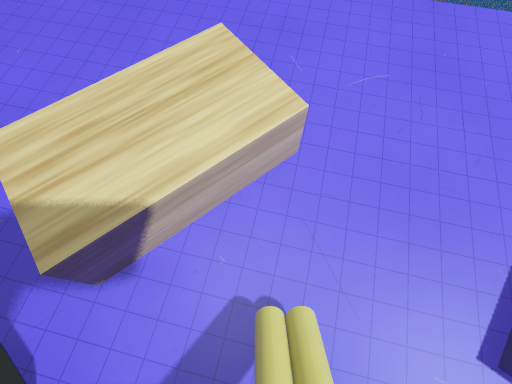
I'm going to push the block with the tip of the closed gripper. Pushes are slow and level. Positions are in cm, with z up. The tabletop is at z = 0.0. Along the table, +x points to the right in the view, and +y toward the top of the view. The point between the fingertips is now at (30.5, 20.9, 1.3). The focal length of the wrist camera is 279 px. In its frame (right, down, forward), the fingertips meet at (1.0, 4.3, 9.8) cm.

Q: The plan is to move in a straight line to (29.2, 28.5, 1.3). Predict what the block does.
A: It slides, and turns counterclockwise by about 20° (seen from above).
